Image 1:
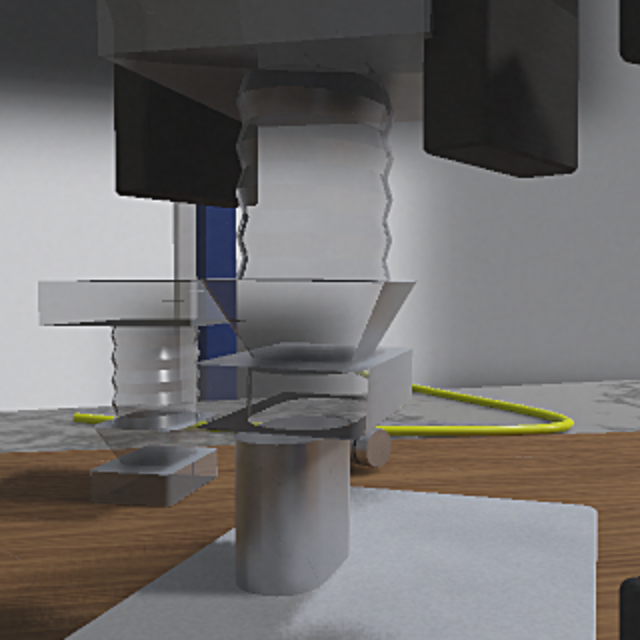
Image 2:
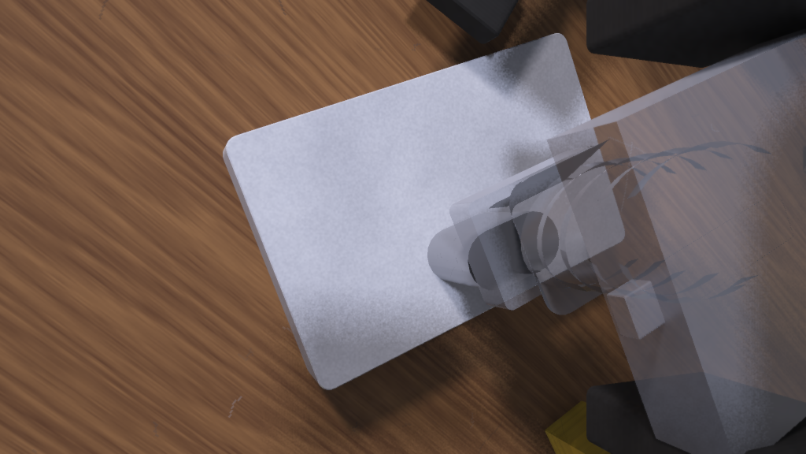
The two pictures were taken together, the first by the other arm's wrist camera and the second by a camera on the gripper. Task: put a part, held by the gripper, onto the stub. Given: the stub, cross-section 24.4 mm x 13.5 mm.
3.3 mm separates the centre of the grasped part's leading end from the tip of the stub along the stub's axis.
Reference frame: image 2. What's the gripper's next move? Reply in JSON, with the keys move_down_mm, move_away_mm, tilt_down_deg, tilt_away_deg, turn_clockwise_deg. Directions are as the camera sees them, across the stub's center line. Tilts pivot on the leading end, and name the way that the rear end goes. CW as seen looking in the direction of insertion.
{"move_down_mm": 5.6, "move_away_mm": -1.1, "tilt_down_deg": 1, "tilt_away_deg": 0, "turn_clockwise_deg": 2}
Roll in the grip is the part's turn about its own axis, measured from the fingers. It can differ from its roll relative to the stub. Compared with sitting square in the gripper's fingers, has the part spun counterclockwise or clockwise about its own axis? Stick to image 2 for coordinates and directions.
counterclockwise
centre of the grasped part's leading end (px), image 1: (314, 412)
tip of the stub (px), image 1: (294, 428)
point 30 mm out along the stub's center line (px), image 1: (293, 234)
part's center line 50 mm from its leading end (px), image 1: (319, 69)
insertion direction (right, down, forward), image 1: [0.00, 1.00, 0.04]
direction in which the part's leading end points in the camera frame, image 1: [-0.02, 1.00, 0.06]
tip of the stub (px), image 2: (515, 250)
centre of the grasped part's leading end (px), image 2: (529, 225)
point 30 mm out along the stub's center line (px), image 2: (611, 259)
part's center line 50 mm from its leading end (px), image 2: (747, 219)
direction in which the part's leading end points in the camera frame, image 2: [-0.37, 0.03, 0.93]
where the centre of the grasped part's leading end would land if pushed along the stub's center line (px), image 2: (520, 225)
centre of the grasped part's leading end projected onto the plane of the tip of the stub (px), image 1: (314, 434)
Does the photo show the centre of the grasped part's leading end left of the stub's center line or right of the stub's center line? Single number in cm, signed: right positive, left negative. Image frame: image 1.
0.31
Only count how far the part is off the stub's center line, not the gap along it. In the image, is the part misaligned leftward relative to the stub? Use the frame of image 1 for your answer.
No
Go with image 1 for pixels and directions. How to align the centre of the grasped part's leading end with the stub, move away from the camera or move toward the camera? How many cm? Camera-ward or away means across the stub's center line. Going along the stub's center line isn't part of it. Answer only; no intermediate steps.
away, 0.48 cm
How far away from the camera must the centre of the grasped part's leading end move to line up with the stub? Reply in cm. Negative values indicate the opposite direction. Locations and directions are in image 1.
0.48
